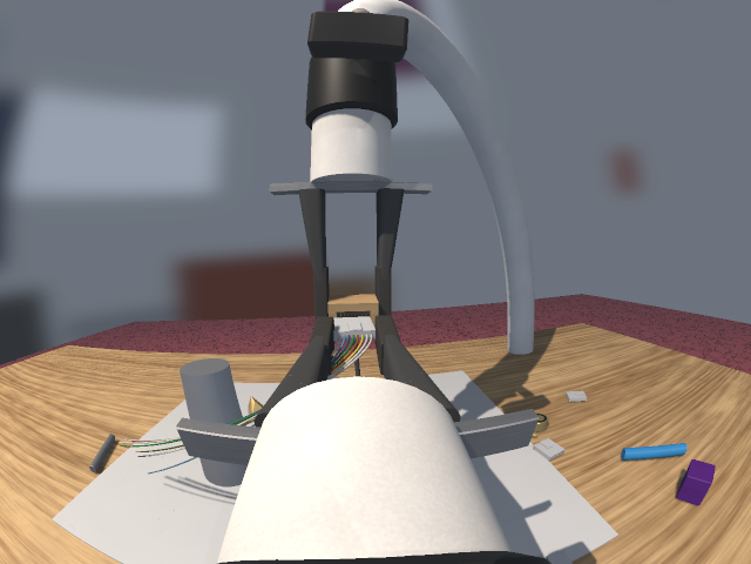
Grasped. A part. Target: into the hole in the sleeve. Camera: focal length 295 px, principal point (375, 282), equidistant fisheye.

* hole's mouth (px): (353, 315)
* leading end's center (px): (351, 320)
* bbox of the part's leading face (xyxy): [334, 316, 369, 325]
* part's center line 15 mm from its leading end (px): (353, 328)
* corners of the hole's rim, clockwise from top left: (336, 311), (370, 310), (370, 318), (336, 319)
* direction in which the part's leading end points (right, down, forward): [-0.15, -0.18, 0.97]
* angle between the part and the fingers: 6 deg
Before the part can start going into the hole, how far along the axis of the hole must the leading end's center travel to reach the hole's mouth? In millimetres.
Unclear at this size: roughly 2 to 24 mm. A closer look would settle it.
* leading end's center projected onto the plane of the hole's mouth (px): (351, 313)
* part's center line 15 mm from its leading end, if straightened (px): (352, 329)
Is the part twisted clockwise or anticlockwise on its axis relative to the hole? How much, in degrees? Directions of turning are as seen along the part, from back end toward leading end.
0 deg
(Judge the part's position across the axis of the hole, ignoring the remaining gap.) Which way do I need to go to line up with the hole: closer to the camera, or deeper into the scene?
Deeper into the scene.
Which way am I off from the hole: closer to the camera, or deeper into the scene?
Closer to the camera.
